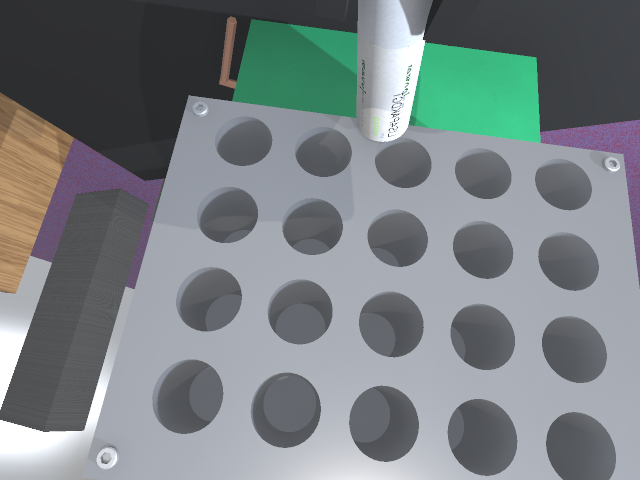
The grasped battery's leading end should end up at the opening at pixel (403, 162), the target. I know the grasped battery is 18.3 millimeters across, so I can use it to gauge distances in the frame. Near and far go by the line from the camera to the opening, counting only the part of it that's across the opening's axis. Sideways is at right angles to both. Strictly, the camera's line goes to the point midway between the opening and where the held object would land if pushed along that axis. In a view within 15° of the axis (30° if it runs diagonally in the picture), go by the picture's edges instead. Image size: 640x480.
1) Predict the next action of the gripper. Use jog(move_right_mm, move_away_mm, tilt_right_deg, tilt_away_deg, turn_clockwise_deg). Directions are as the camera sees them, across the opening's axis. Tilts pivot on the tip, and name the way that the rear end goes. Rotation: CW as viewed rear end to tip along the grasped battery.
jog(11.9, -11.4, 7, 0, 0)
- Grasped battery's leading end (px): [382, 120]
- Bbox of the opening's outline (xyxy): [375, 137, 431, 188]
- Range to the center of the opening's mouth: 15.2 cm
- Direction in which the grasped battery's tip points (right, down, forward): [0.07, 0.36, 0.93]
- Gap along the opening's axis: 3 mm
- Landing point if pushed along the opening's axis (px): [381, 124]
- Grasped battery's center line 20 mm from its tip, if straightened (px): [394, 81]
